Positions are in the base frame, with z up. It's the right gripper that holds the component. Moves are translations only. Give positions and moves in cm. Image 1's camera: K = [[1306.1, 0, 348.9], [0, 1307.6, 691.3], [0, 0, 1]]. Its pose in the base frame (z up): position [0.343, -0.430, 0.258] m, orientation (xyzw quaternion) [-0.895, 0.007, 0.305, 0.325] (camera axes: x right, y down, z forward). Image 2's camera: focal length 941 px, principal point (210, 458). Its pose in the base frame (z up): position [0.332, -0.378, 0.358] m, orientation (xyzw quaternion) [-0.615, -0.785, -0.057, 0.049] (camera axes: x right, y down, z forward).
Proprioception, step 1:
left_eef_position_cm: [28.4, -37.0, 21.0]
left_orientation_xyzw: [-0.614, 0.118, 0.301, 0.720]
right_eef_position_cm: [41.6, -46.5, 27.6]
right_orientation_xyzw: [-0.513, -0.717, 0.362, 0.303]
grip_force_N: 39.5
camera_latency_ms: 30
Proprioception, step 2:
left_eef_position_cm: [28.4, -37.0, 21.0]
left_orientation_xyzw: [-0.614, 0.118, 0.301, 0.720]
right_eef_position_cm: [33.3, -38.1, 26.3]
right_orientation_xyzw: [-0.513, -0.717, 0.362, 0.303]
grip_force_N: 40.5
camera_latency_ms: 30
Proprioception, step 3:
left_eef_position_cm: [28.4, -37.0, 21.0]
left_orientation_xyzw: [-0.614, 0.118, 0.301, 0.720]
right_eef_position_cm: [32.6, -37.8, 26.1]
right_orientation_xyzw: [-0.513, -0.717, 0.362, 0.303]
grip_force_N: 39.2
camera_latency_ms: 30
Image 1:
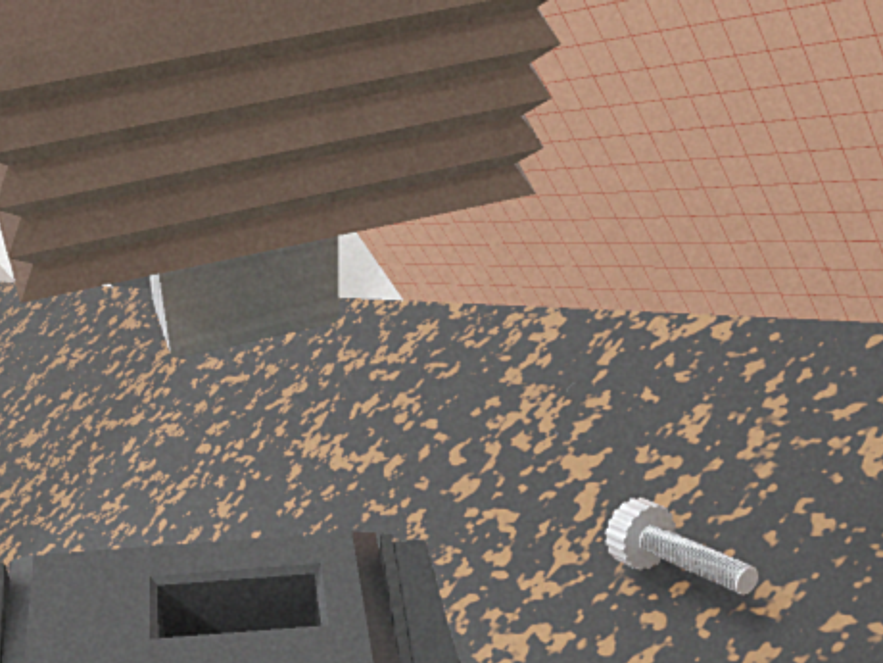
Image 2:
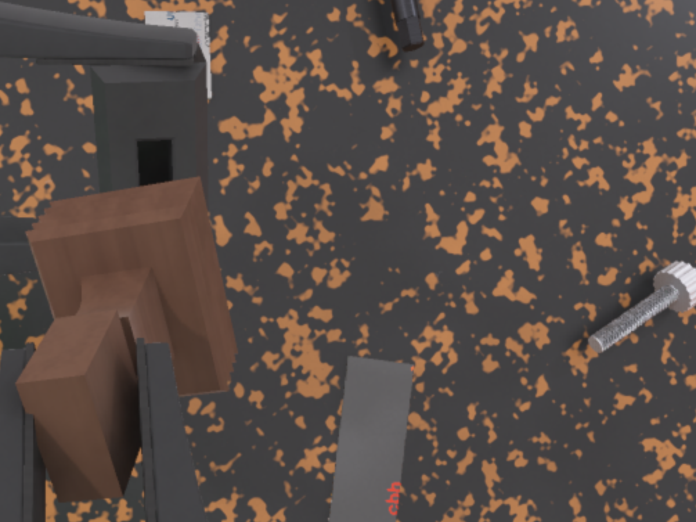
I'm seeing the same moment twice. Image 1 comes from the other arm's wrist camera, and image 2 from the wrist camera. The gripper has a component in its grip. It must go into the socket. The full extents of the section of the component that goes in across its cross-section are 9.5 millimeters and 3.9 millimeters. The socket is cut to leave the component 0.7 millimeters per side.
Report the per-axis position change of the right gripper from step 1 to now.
[-9.0, 8.7, -1.5]

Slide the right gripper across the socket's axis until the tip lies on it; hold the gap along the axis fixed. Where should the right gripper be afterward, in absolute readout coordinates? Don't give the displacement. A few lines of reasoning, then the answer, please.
Now at [32.6, -37.8, 26.1]
Move by [-0.2, -0.1, 0.1]
x: 32.6 - 0.2 = 32.4
y: -37.8 - 0.1 = -37.9
z: 26.1 + 0.1 = 26.2
So: [32.4, -37.9, 26.2]
